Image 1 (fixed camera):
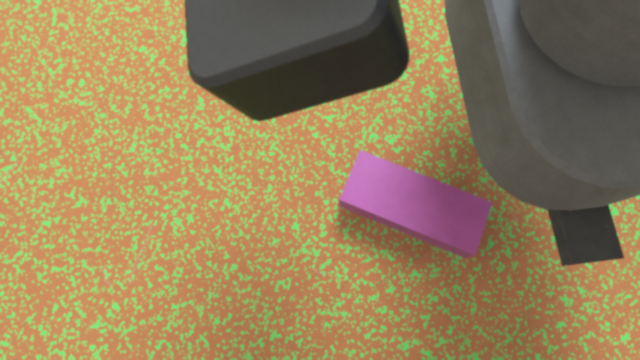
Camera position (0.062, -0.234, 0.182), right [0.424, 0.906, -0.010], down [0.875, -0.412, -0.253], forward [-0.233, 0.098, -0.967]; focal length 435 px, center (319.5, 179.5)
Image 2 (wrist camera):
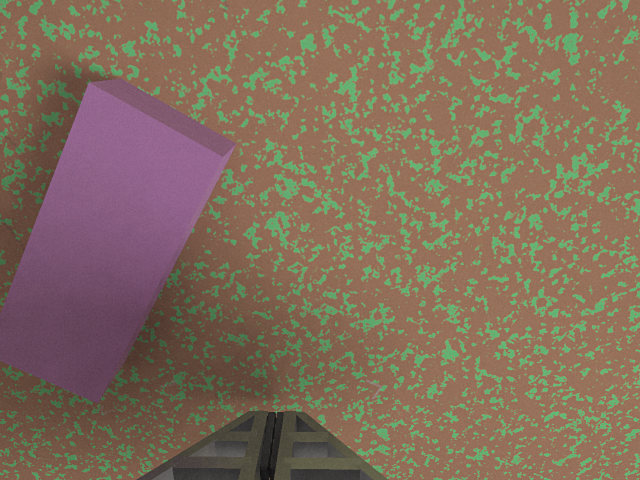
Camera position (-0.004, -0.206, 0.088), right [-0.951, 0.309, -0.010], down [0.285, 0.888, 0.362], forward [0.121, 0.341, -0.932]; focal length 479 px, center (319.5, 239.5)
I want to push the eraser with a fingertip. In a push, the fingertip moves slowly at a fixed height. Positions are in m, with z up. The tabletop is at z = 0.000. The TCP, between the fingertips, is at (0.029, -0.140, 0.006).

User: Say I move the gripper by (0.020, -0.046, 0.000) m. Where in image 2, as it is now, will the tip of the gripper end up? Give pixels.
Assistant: (90, 256)

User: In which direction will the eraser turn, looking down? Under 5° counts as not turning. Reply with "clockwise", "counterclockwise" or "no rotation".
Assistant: clockwise
